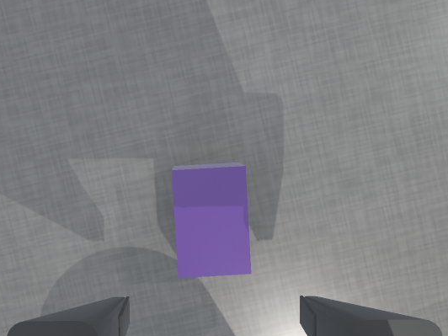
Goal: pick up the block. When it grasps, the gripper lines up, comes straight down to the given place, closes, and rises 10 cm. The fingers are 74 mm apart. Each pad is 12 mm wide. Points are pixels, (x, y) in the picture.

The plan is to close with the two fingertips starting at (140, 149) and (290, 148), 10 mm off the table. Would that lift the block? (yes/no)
no
